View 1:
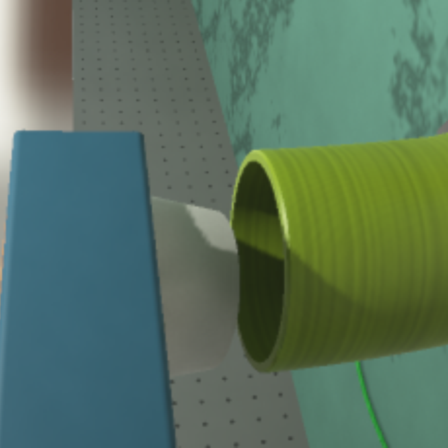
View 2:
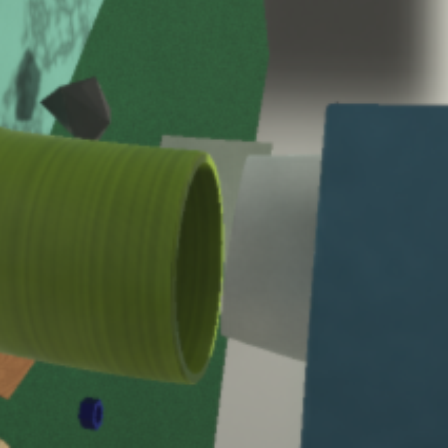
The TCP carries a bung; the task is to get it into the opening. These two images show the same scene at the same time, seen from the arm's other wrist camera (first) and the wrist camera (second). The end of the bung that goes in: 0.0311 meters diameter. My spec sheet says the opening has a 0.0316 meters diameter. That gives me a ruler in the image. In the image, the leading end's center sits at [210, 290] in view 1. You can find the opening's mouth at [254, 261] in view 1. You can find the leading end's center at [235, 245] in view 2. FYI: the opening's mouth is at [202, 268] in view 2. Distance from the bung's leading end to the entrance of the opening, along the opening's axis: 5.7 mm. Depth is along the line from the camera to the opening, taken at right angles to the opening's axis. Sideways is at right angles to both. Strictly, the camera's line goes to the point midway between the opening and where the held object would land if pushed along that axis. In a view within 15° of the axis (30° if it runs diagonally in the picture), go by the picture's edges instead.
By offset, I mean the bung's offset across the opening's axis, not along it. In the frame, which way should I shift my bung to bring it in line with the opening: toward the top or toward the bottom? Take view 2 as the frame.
bottom
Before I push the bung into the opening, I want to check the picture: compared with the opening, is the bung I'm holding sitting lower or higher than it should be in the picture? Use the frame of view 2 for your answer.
higher
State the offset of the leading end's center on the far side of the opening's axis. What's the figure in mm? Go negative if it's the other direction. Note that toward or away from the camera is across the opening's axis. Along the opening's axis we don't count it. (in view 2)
-5.9
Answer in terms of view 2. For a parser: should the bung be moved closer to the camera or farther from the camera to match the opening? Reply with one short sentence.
It should be moved farther from the camera.
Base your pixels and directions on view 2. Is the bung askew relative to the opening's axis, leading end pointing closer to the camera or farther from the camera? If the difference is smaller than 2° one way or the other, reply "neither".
Closer
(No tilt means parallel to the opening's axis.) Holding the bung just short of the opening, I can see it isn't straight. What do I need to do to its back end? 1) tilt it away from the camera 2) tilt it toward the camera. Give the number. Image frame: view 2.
2
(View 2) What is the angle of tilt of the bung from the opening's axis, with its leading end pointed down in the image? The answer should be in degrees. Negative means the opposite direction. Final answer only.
-6
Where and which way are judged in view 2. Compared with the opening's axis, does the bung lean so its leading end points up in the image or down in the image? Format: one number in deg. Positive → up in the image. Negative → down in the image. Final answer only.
6
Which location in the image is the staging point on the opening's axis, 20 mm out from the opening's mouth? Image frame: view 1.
[120, 267]
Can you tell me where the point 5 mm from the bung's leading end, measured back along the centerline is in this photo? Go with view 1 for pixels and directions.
[179, 289]
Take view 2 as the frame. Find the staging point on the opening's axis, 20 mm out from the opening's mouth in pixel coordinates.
[342, 277]
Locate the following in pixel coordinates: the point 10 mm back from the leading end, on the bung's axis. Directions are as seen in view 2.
[308, 256]
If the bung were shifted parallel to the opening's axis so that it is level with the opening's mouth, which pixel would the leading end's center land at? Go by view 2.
[194, 242]
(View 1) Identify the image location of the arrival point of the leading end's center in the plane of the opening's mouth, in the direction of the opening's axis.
[246, 287]
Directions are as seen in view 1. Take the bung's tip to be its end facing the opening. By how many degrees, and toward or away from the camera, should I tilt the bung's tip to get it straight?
7 degrees, toward the camera.
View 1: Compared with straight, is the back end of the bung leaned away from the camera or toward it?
Toward the camera
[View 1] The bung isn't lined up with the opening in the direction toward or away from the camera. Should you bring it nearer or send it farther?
Nearer
